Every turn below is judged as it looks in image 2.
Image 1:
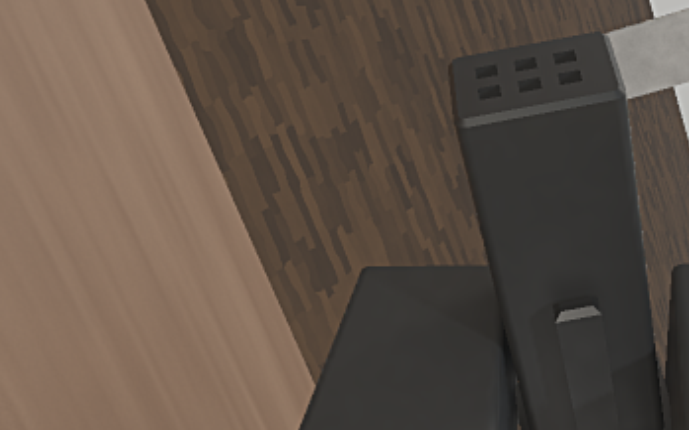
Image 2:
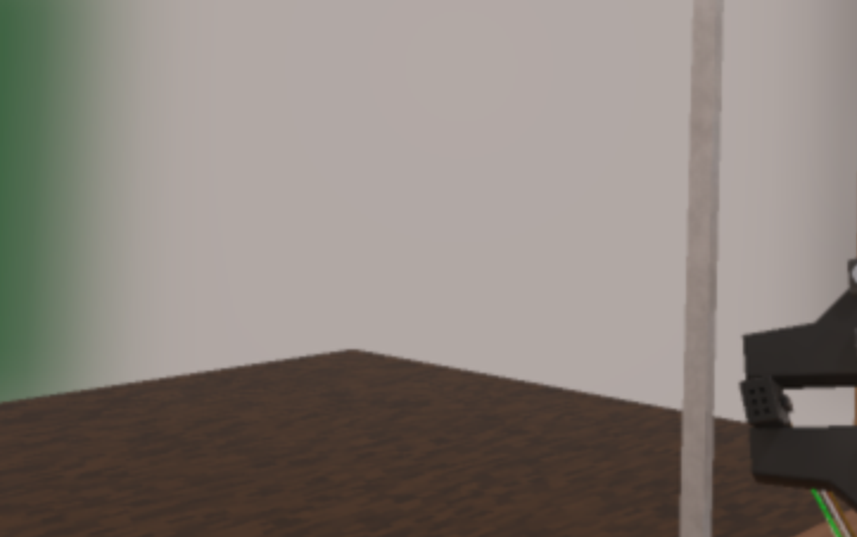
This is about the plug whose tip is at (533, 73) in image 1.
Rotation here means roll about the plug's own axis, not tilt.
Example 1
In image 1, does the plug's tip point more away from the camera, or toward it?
Toward
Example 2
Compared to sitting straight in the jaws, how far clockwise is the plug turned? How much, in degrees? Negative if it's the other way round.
-7.9
